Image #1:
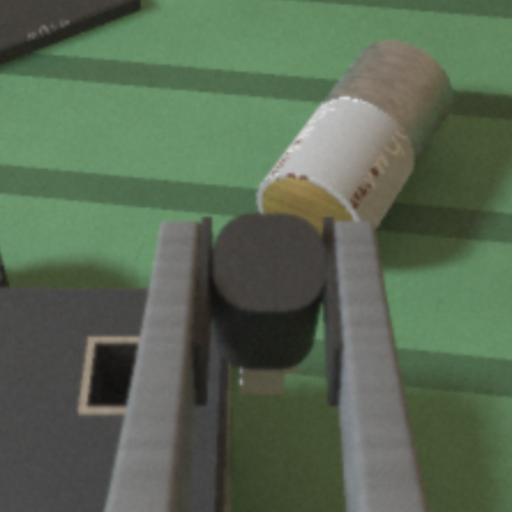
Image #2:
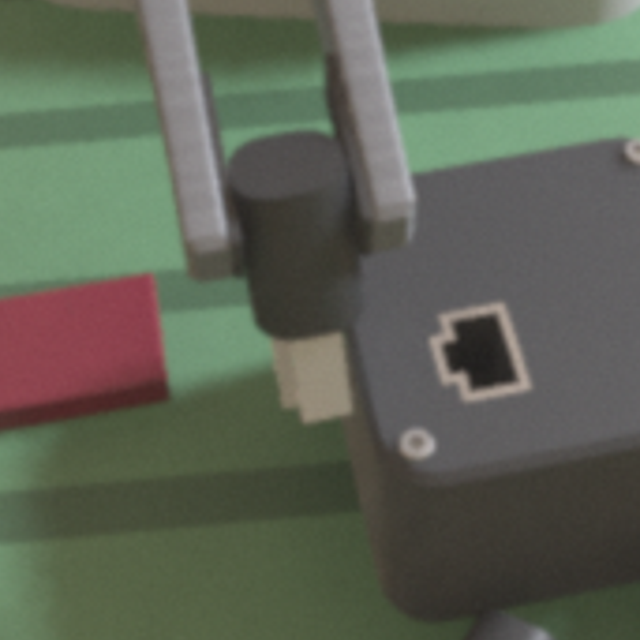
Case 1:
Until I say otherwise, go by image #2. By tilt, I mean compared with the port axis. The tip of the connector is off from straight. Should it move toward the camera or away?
away

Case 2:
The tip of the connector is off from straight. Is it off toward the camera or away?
toward

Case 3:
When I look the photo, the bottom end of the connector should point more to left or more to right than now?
left

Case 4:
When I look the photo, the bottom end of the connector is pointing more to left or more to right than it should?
right

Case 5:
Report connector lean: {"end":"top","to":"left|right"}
{"end":"top","to":"left"}

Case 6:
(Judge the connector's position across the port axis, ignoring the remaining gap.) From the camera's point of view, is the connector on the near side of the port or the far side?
The near side.

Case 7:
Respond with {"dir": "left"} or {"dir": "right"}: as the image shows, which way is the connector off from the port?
{"dir": "left"}

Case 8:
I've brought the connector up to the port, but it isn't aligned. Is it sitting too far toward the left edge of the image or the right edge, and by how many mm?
The left edge, 22.5 mm
